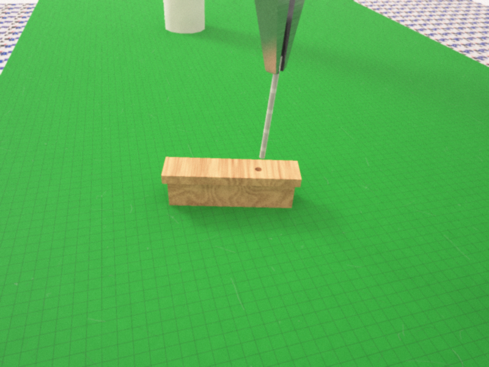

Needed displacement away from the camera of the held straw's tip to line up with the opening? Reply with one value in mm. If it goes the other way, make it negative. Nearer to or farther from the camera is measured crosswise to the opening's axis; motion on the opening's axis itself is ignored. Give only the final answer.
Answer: +1.2
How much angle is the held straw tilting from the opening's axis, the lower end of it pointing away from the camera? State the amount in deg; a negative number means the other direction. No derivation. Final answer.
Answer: -3
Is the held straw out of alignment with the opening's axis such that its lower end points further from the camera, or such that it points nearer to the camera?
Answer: nearer
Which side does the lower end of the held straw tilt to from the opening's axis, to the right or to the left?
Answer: left
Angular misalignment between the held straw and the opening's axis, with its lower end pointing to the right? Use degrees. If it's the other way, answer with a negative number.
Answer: -4
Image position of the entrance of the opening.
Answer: (258, 169)
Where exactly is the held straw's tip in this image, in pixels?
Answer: (262, 157)
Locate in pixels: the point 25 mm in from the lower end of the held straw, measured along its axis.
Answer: (267, 127)
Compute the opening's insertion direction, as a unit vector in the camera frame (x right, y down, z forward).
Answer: [-0.05, 0.79, 0.61]
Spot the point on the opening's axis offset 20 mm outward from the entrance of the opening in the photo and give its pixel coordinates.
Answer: (260, 147)
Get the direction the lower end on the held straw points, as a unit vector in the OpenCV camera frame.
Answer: [-0.12, 0.81, 0.57]
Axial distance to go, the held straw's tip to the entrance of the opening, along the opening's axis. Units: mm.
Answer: 12.0 mm
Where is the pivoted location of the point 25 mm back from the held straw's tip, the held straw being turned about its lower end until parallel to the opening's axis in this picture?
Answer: (264, 127)
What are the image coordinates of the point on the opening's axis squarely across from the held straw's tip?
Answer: (259, 156)
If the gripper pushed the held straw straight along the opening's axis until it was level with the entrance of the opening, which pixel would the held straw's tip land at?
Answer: (260, 170)
